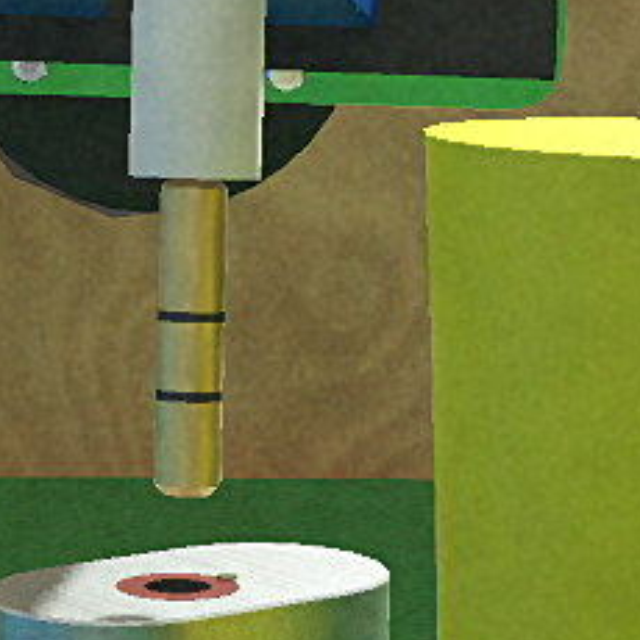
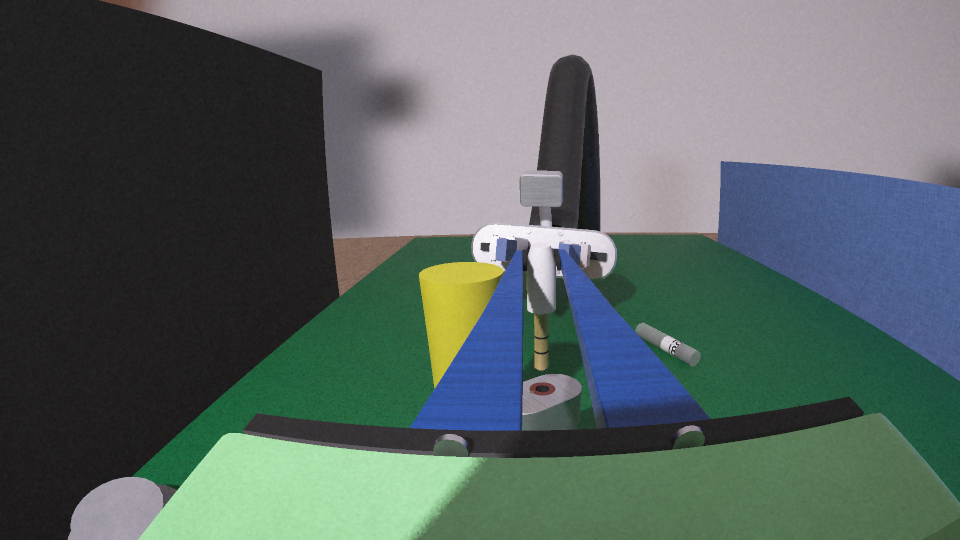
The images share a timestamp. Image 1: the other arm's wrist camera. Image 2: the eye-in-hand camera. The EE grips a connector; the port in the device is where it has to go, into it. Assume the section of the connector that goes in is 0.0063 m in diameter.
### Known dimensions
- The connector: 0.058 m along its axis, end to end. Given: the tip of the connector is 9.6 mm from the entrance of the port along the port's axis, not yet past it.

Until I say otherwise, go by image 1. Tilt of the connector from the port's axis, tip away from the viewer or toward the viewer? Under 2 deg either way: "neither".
toward

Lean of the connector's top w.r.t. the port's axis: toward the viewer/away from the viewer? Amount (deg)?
4 deg away

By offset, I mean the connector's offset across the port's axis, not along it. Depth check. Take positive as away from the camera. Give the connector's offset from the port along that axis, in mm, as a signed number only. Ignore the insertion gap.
-2.5

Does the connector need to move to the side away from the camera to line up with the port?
Yes

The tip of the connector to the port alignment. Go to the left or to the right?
left

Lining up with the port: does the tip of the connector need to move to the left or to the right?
left
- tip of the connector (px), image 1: (186, 494)
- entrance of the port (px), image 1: (177, 586)
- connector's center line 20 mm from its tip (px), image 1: (192, 283)
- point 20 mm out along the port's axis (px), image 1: (180, 382)
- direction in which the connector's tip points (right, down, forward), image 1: [-0.03, 0.99, 0.12]
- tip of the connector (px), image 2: (541, 367)
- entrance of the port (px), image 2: (542, 388)
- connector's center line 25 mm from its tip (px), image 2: (541, 318)
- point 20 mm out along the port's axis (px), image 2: (543, 349)
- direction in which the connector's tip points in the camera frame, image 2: [0.06, 0.94, 0.33]
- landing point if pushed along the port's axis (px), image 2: (540, 386)
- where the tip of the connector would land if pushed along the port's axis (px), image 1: (185, 592)
